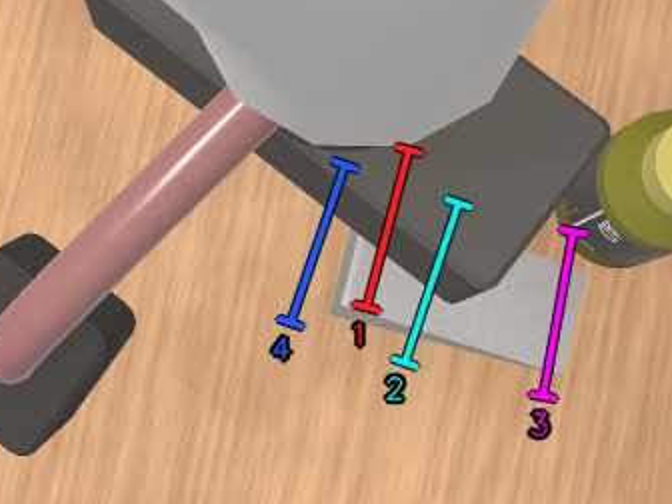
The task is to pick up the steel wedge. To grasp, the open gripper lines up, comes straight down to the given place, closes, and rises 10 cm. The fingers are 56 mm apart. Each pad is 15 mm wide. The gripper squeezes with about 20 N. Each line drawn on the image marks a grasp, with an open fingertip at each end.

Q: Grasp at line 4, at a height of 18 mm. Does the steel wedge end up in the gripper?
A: No.
